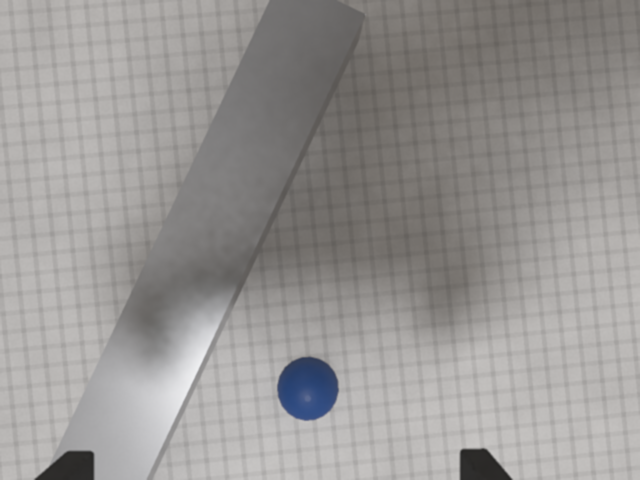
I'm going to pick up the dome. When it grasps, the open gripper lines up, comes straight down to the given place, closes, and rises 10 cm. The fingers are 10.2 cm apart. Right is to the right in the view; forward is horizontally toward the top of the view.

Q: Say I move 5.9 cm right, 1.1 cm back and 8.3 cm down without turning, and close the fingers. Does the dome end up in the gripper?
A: No.

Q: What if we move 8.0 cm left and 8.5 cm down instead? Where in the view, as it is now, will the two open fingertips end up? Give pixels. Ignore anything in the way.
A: (9, 383) and (229, 382)

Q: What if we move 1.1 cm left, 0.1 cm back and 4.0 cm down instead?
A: (118, 425) and (395, 423)

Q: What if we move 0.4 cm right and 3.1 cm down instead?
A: (150, 431) and (441, 429)

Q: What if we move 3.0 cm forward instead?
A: (95, 373) and (458, 372)
